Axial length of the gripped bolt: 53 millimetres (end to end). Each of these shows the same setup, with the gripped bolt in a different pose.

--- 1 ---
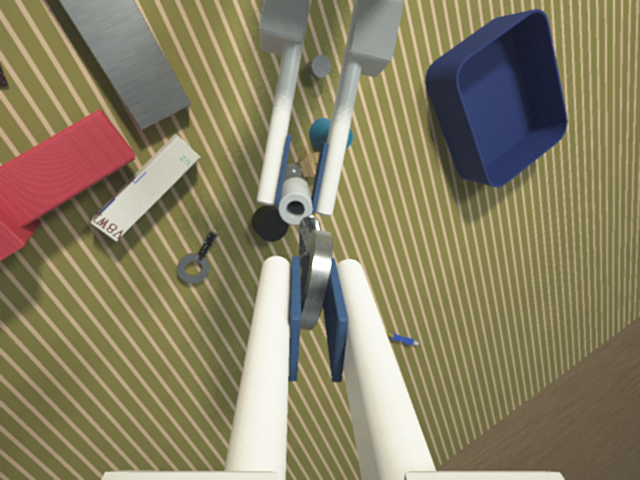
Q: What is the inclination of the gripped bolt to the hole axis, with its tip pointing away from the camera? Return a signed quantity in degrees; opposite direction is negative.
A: -6
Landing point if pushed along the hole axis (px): (307, 205)
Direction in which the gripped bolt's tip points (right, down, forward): [-0.04, -0.44, 0.90]

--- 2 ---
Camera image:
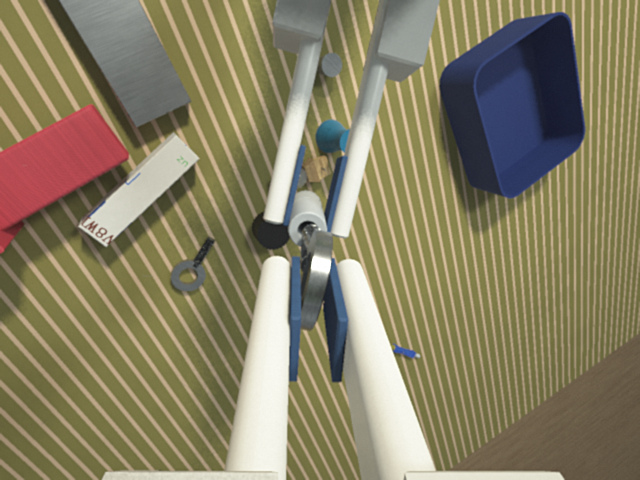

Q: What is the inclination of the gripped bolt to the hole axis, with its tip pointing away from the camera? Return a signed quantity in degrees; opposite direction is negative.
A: 0
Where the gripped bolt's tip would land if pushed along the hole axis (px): (311, 230)
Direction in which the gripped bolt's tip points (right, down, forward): [-0.02, -0.36, 0.93]
